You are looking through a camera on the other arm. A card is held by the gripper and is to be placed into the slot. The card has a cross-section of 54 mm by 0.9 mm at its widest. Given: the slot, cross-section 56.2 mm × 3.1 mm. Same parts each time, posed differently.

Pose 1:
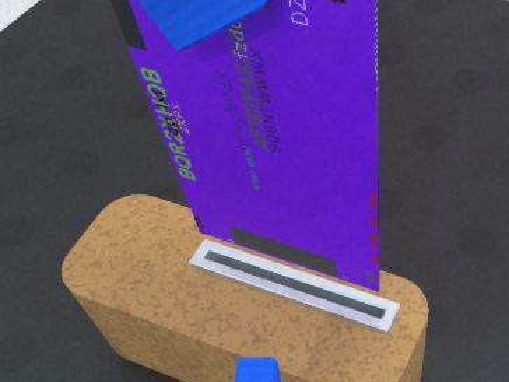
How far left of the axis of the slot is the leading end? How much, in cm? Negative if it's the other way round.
0.00

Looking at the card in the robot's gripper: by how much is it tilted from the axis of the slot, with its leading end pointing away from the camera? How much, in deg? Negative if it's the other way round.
0

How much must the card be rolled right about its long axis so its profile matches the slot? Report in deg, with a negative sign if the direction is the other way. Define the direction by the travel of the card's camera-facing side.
0

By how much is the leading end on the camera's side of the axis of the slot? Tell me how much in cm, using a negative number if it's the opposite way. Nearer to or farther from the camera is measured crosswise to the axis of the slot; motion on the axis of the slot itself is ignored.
0.00

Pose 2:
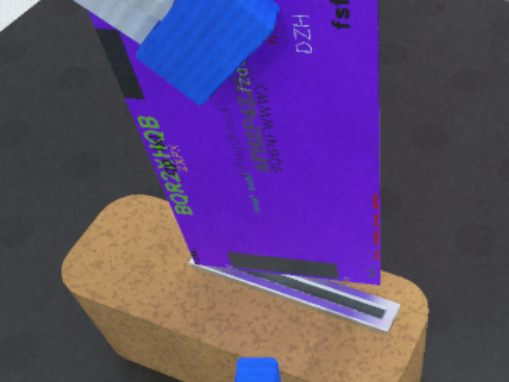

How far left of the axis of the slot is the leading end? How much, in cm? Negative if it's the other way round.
0.09

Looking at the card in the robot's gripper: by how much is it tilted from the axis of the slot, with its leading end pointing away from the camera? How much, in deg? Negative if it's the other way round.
0

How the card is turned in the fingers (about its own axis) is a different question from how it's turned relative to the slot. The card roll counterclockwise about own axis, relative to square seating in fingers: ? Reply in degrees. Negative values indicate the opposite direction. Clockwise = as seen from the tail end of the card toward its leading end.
-3

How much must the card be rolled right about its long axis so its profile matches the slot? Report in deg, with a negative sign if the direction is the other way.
-14

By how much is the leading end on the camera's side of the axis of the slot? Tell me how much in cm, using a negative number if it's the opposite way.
-0.26

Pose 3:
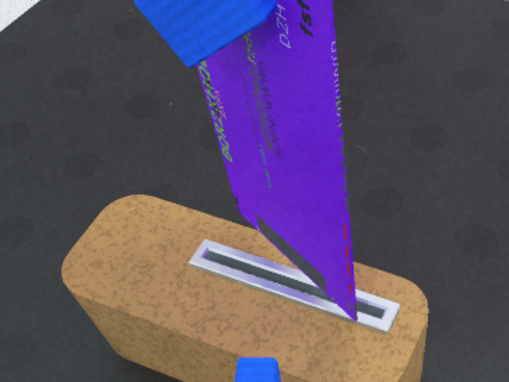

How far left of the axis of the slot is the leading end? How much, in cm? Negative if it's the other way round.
-0.19

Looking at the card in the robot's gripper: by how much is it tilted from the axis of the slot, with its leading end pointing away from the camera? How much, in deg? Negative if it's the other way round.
-3

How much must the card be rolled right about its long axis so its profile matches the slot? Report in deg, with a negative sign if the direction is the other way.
26

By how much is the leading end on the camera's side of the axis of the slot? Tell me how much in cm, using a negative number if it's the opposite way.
-0.33

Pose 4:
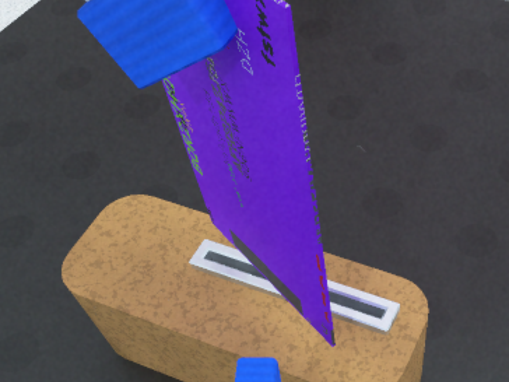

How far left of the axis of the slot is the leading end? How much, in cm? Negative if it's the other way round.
0.56

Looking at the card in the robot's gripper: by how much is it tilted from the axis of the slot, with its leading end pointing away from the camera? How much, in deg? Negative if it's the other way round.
0

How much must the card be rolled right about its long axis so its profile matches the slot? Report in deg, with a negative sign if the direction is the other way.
26

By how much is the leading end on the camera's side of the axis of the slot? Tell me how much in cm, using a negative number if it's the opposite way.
0.53

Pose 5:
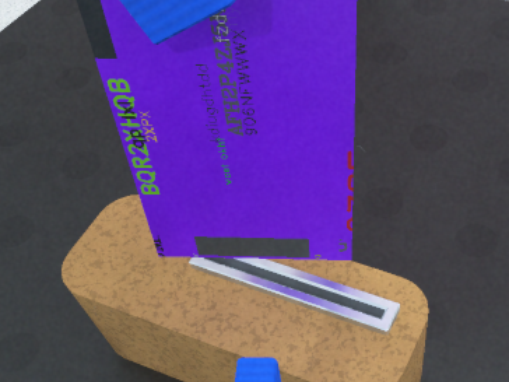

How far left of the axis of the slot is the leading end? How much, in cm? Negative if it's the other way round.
0.82

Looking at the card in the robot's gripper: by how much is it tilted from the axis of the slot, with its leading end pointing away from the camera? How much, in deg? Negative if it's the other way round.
-6

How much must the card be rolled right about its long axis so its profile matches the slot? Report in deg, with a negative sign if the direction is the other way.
-23

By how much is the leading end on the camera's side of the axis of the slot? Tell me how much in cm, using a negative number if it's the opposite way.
-0.73

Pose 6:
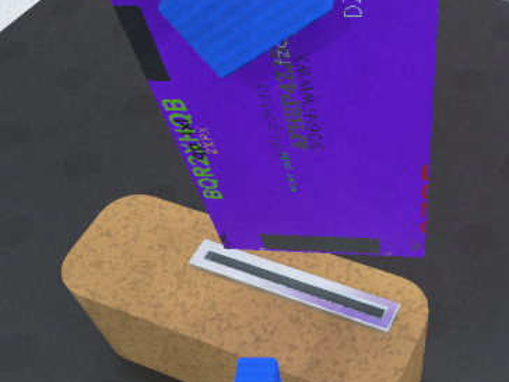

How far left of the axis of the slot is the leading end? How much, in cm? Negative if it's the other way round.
-1.00

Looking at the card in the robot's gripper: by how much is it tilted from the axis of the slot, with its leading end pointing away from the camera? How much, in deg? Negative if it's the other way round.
5

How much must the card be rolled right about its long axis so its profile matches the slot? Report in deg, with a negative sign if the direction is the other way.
-18

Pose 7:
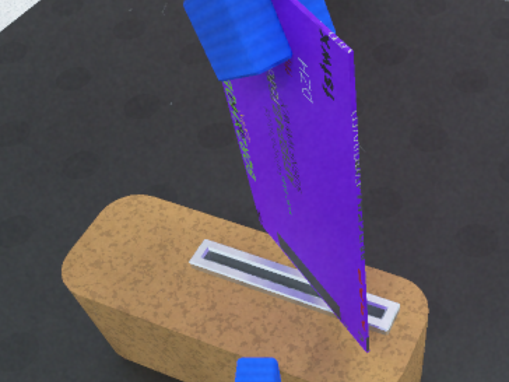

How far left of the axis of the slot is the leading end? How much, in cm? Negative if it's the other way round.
-0.55

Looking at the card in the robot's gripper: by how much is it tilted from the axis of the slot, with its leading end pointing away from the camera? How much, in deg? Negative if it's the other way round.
1

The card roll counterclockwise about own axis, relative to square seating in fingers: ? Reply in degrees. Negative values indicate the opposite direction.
0

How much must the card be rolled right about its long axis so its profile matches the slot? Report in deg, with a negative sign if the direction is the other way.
32

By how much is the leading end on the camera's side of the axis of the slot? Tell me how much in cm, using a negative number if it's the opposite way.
0.40

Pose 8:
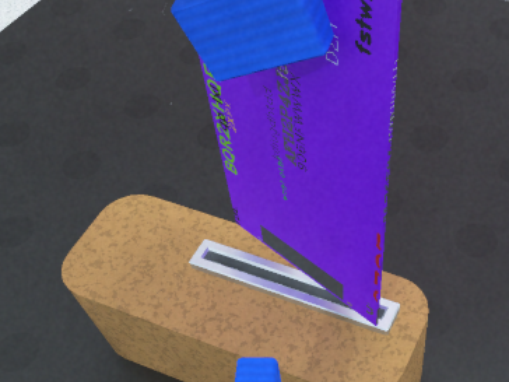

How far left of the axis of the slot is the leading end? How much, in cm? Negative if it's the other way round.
-0.39

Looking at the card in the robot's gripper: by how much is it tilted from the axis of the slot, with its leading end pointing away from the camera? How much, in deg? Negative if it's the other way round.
-1

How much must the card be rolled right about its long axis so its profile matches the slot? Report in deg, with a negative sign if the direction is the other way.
18

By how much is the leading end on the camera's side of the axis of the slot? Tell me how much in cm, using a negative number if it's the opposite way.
-0.01
